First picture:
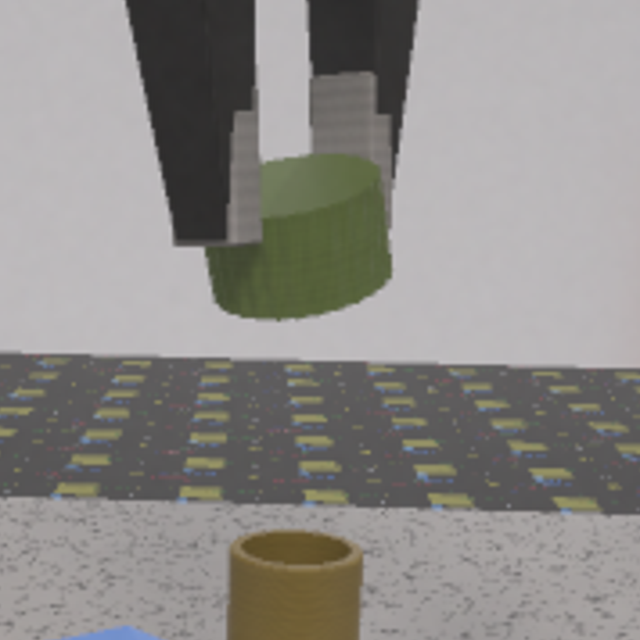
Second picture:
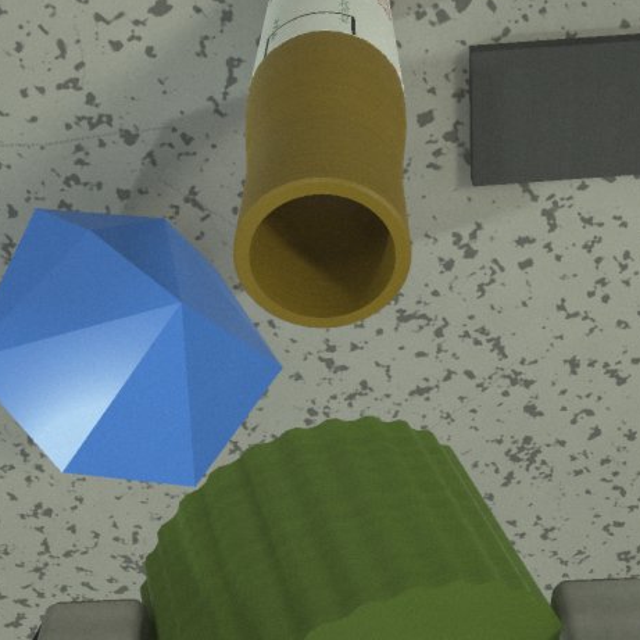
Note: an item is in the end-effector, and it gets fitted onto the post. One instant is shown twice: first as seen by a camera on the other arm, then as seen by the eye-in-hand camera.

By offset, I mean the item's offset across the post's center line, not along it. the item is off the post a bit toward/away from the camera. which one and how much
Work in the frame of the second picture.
away, 1 mm
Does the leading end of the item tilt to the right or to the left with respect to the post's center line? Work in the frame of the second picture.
Left
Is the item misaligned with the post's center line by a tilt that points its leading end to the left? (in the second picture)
Yes
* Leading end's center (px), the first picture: x=302, y=282
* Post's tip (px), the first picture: x=296, y=547
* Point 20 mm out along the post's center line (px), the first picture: x=300, y=437
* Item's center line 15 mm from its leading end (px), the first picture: x=289, y=197
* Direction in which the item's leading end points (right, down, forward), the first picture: [0.18, 0.85, 0.49]
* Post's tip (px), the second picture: x=322, y=258
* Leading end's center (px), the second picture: x=315, y=551
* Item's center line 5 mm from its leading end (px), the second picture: x=333, y=597
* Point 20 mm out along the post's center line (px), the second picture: x=320, y=353
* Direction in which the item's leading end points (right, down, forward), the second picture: [-0.37, -0.47, 0.80]
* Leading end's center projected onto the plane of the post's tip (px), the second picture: x=322, y=264
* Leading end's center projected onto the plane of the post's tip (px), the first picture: x=291, y=546
